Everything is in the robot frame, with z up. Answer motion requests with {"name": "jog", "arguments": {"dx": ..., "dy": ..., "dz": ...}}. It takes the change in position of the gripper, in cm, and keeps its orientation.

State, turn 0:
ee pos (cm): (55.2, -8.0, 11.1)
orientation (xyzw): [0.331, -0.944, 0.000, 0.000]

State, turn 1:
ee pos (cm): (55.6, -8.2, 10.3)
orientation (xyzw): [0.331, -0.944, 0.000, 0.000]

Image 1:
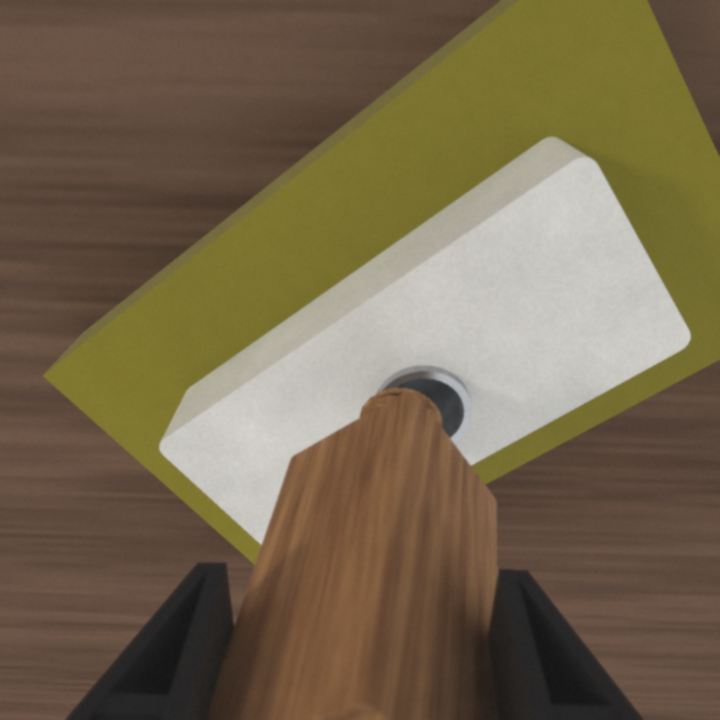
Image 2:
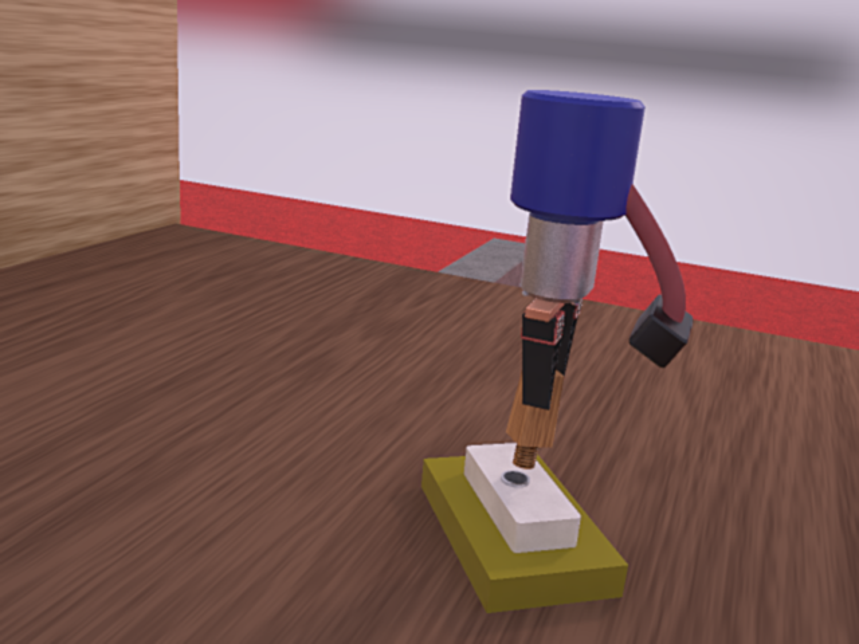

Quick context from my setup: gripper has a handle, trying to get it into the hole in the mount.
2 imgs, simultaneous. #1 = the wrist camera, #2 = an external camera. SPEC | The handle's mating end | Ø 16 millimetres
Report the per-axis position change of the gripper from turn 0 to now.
(0.4, -0.2, -0.8)
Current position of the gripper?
(55.6, -8.2, 10.3)
